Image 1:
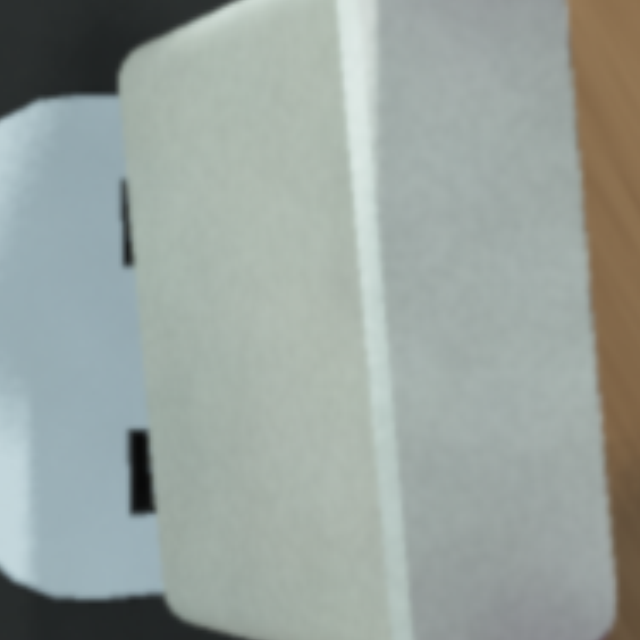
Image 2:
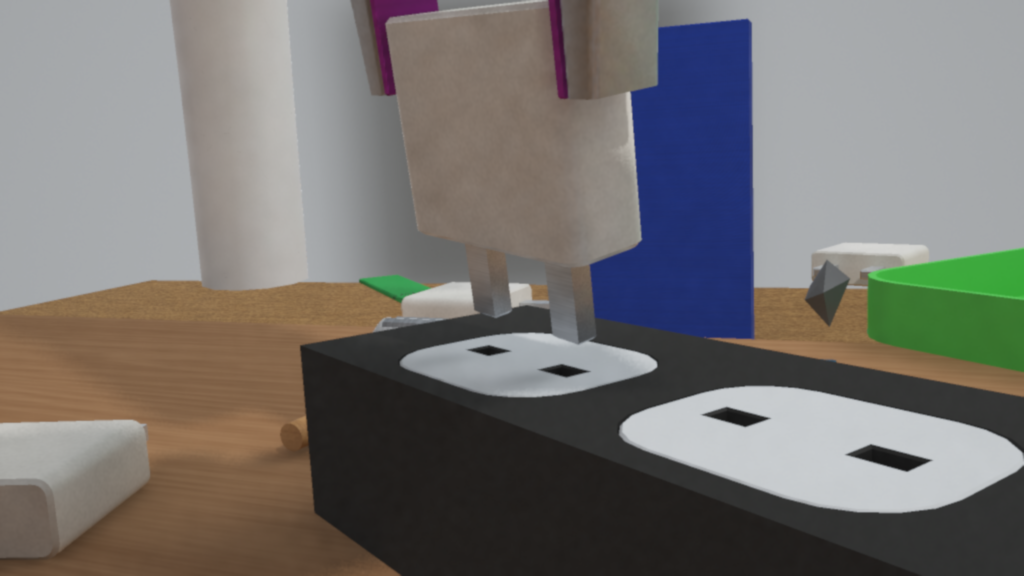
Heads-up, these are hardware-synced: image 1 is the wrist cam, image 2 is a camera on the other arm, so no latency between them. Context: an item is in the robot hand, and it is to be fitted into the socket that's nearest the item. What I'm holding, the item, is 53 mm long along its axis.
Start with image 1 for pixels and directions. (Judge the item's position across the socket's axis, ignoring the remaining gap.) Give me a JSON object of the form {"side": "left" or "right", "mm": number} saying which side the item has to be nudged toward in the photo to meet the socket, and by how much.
{"side": "right", "mm": 1.0}
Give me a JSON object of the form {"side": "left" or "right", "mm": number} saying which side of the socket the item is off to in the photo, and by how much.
{"side": "left", "mm": 1.0}
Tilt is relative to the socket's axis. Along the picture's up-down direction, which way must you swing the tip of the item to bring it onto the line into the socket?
Upward
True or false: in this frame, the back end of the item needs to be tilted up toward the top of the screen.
False
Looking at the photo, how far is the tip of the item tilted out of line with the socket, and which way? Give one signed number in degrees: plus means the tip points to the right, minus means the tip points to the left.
-8.7°
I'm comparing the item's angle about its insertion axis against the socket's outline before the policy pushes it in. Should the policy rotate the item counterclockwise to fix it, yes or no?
No.
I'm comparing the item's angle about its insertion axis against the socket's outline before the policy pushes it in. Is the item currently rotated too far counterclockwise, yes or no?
Yes.
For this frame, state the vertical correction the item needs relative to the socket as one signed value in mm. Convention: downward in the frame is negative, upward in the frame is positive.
-1.4 mm
